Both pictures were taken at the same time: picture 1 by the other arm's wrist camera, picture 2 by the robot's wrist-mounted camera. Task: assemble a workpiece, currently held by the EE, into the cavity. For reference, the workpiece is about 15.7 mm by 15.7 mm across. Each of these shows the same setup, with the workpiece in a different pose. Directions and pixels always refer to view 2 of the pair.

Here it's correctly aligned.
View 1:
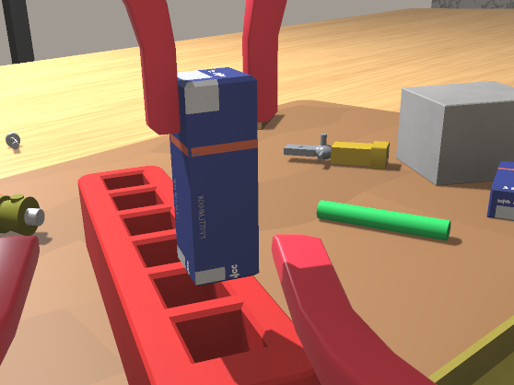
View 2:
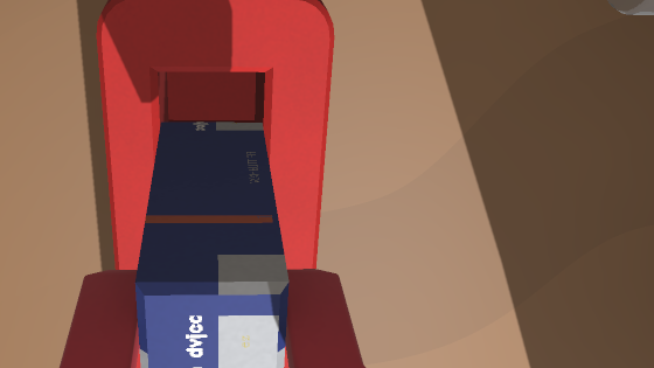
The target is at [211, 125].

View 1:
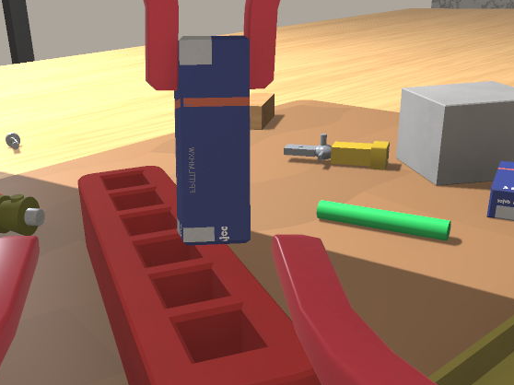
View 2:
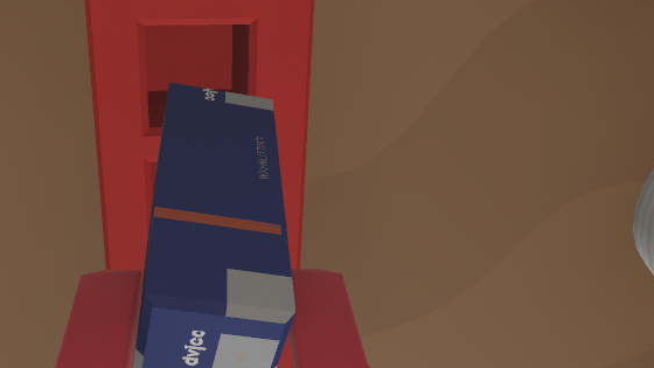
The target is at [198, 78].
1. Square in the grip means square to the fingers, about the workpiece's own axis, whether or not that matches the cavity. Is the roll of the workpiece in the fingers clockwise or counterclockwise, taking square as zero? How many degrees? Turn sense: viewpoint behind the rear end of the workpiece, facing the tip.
Clockwise, 10 deg
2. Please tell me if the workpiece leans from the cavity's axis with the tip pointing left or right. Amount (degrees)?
Right, 9 deg
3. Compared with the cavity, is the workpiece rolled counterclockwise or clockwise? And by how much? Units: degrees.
Clockwise, 10 deg
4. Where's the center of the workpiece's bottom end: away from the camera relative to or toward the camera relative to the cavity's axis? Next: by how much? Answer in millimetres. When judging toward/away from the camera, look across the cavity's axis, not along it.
Away, 2.1 mm
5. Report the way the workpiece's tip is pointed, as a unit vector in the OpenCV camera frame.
[-0.02, -0.64, 0.77]

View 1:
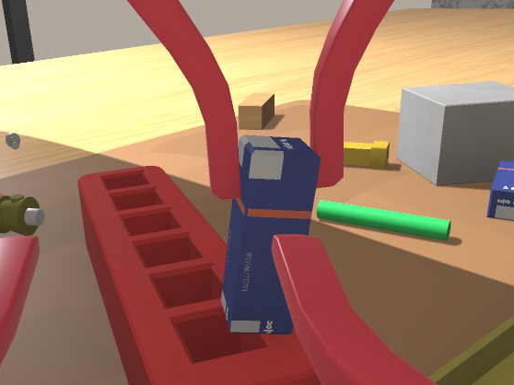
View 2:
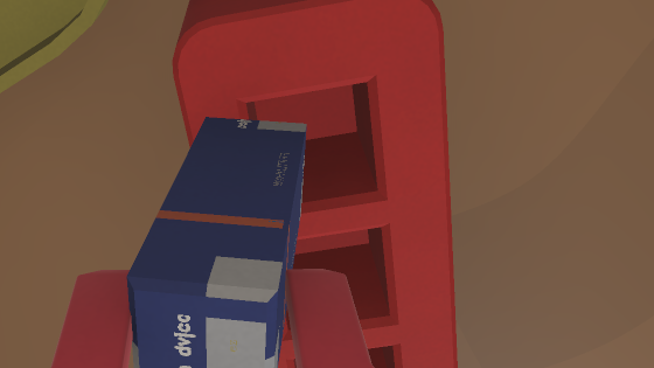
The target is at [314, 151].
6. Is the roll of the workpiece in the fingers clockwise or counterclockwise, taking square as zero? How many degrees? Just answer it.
0 deg
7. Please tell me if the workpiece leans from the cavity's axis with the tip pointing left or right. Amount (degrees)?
Right, 8 deg
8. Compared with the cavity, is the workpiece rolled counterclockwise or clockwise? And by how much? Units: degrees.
Clockwise, 11 deg
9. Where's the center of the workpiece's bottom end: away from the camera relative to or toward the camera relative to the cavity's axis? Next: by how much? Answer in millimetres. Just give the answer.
Away, 0.4 mm
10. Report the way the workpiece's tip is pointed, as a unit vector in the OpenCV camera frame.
[0.14, -0.51, 0.85]

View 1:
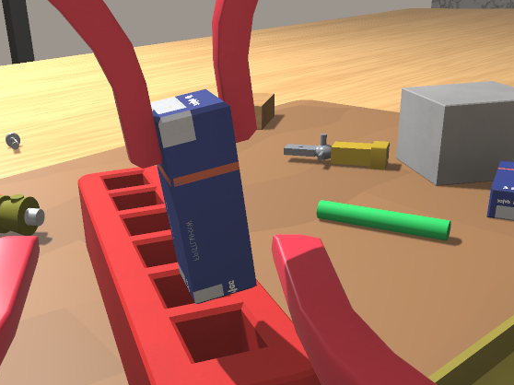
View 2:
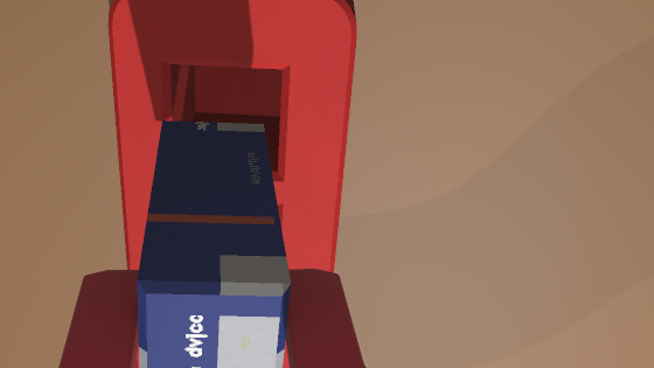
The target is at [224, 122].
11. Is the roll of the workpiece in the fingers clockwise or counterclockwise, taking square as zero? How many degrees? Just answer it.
Clockwise, 2 deg
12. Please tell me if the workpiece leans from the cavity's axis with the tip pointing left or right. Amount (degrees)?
Left, 7 deg
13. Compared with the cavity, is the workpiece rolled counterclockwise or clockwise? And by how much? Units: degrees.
Clockwise, 2 deg
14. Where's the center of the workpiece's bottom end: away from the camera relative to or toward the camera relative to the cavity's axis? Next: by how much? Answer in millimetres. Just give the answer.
Away, 2.4 mm
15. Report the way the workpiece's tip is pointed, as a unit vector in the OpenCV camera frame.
[-0.04, -0.50, 0.86]

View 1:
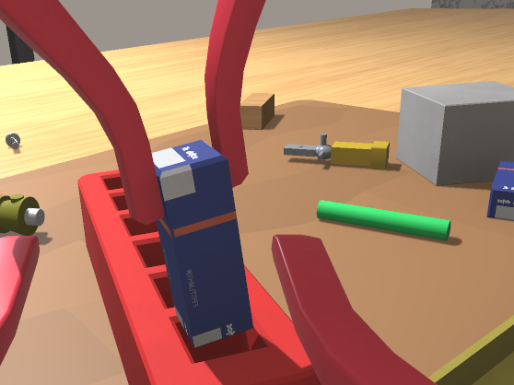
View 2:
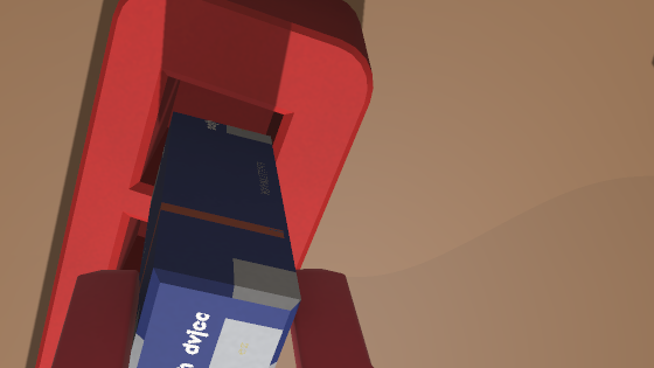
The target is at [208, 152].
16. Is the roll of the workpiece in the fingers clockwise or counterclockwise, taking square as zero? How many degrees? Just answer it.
Clockwise, 15 deg
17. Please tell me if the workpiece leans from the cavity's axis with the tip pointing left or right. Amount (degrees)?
Left, 7 deg
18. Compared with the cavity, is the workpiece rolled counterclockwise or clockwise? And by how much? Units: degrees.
Counterclockwise, 1 deg
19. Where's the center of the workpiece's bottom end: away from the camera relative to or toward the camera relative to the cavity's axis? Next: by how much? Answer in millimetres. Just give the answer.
Away, 1.8 mm
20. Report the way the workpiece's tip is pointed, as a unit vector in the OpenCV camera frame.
[-0.04, -0.50, 0.86]

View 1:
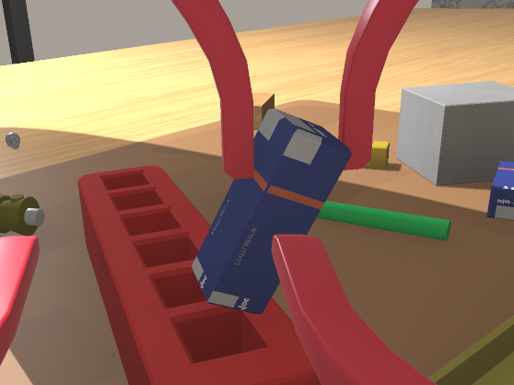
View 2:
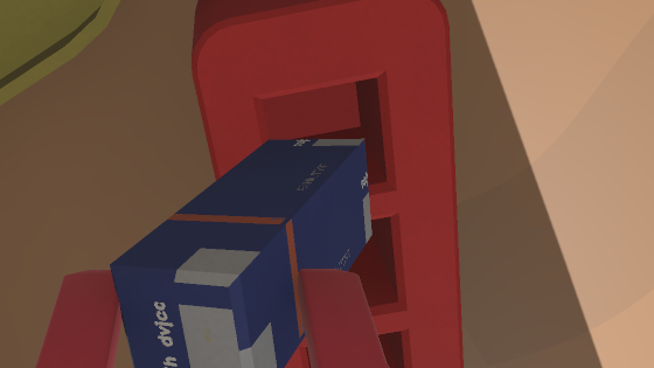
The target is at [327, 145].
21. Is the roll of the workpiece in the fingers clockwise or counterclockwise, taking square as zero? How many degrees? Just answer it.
Counterclockwise, 10 deg
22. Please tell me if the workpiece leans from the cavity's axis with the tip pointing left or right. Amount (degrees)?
Right, 24 deg
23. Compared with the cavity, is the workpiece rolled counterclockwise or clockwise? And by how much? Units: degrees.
Clockwise, 1 deg
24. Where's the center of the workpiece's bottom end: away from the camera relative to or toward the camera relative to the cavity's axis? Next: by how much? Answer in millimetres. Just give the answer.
Away, 2.1 mm
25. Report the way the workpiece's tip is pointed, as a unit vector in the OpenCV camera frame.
[0.41, -0.41, 0.81]
